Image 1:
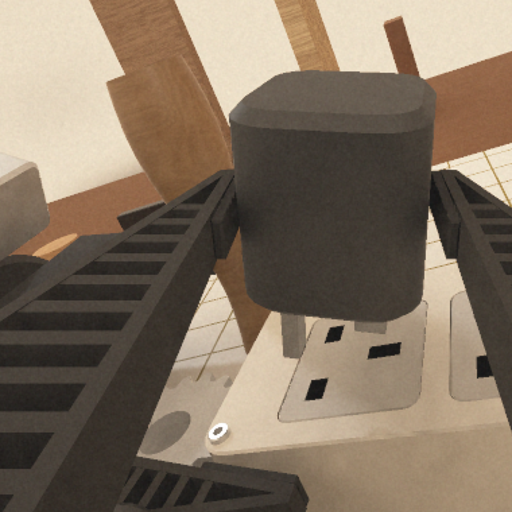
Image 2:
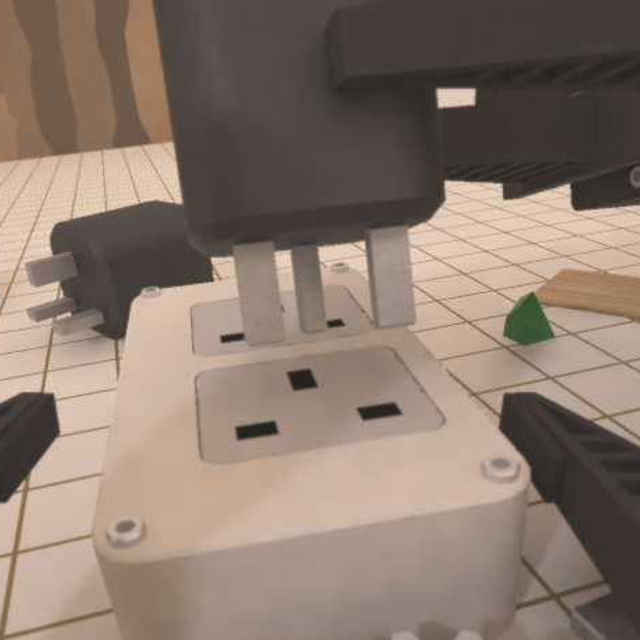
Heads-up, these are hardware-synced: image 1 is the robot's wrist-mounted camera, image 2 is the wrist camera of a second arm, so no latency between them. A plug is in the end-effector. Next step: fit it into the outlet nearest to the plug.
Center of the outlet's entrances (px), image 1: x=358, y=354
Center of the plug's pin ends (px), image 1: x=342, y=325
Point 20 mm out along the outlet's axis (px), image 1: x=333, y=293
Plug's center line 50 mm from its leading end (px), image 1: x=340, y=141
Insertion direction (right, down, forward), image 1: [0.33, 0.89, 0.31]
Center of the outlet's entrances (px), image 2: x=308, y=396
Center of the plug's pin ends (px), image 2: x=320, y=333
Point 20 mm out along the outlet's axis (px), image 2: x=300, y=295
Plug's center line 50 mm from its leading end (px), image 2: x=285, y=36
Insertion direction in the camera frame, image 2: [0.08, 0.87, 0.49]
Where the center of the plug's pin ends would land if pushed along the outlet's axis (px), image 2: x=324, y=393
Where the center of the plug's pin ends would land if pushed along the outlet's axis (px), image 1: x=357, y=362
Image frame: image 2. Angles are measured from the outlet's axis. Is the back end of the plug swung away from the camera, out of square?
Yes
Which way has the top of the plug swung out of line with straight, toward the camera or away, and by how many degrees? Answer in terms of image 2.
Away from the camera, 19.4°
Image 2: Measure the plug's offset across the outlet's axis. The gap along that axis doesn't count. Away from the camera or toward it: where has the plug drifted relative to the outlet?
Away from it
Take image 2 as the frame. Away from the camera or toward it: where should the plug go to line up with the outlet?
Toward it
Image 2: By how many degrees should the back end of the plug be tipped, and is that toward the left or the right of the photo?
2.5°, toward the right.
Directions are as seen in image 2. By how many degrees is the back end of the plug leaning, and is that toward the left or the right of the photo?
2.5°, toward the left.
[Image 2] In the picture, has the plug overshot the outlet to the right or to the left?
It has overshot to the right.
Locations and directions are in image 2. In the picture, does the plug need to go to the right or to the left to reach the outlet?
It needs to go to the left.
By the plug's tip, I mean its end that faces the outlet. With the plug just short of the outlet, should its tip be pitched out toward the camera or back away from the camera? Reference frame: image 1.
Out toward the camera
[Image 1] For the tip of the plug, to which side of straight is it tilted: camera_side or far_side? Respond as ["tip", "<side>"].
["tip", "far_side"]
